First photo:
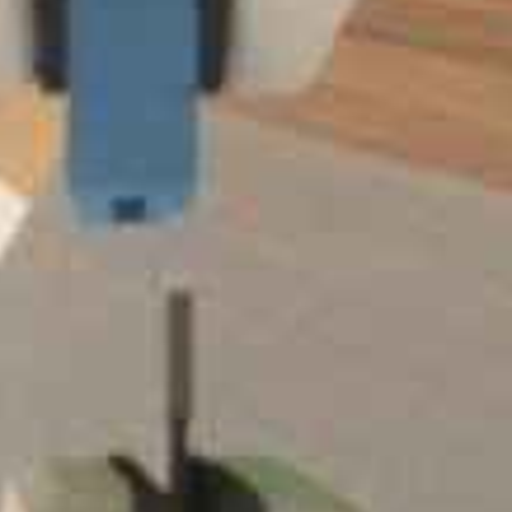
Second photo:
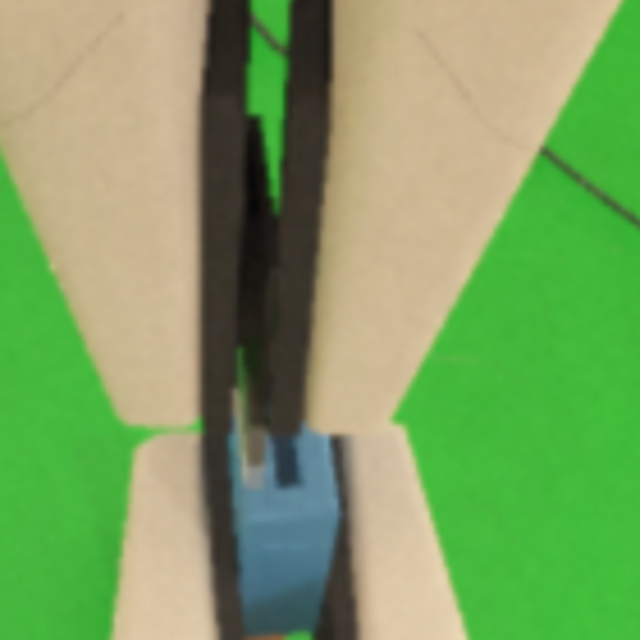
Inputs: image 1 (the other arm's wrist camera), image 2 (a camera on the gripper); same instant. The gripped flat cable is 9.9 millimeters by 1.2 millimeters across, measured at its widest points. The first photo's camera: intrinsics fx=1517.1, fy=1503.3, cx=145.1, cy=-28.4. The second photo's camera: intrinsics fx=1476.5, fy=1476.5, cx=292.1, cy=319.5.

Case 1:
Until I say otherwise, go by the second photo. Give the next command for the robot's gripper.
Swing the gripped flat cable's tail end 3° to the far side, pivoting on its tip. Move the gripped flat cable 2.4 mm right and 1.2 mm to the far side. Then guide it straight in.
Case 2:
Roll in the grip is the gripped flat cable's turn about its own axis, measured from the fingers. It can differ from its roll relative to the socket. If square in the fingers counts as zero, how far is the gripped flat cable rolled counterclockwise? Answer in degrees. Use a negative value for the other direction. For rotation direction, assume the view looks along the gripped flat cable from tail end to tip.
9
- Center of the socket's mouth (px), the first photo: (130, 211)
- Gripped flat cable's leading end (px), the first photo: (178, 227)
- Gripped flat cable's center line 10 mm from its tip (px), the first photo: (178, 420)
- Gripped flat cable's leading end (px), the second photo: (245, 423)
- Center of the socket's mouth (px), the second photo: (280, 417)
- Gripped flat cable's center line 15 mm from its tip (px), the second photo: (254, 318)
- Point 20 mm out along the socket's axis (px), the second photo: (297, 258)
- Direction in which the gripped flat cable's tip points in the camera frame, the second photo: [-0.06, 0.48, 0.87]
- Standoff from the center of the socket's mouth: 0.9 mm
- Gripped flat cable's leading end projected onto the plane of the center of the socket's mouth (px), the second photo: (245, 429)
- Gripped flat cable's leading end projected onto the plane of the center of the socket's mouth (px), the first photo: (178, 210)
